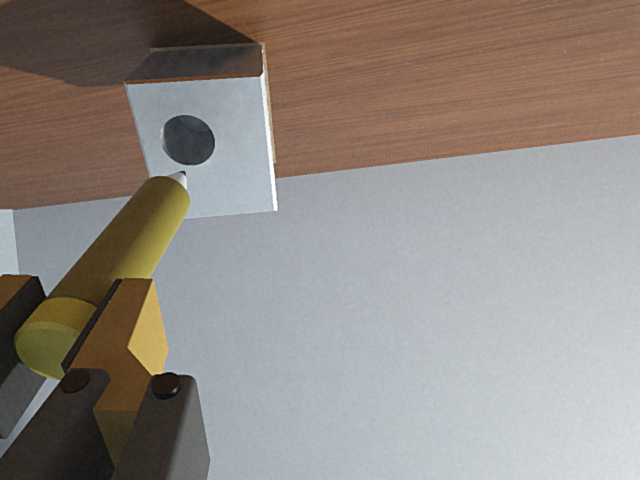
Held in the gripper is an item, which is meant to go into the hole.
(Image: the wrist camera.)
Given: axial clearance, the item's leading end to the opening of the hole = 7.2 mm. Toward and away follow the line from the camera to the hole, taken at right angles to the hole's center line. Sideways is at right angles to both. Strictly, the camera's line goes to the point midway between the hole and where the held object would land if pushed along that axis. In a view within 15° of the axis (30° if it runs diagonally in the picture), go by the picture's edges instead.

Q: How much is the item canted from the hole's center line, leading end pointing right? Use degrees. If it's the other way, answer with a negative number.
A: 8

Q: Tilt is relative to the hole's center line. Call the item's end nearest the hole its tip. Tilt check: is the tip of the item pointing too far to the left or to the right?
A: right

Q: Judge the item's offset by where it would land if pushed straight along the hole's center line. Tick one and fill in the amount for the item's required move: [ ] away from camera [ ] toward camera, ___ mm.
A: Toward camera, 10.3 mm

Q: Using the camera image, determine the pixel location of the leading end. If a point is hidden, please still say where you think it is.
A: (183, 172)

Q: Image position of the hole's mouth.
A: (187, 141)

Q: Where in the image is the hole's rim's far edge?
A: (180, 163)

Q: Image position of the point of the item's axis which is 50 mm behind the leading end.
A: (137, 238)

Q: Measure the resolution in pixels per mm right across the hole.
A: 2.6

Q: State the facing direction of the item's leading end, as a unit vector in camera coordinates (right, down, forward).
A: [0.01, -0.53, 0.85]

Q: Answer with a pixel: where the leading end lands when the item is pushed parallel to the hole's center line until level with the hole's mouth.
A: (186, 165)
